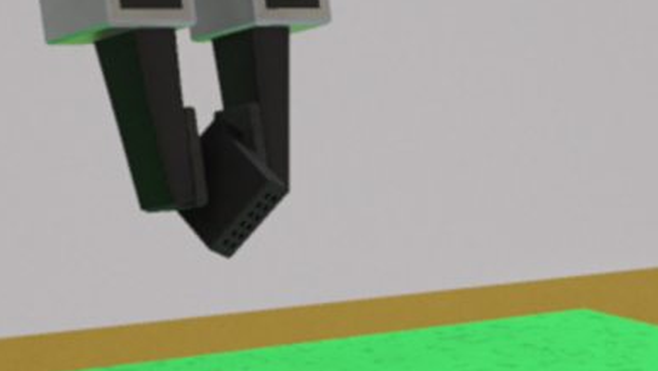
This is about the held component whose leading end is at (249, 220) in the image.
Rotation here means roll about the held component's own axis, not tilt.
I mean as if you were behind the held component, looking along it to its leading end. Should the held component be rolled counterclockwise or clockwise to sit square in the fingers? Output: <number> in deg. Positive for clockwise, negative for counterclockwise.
26
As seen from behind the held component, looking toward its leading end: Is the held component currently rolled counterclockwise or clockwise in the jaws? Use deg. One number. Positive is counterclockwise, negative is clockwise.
26
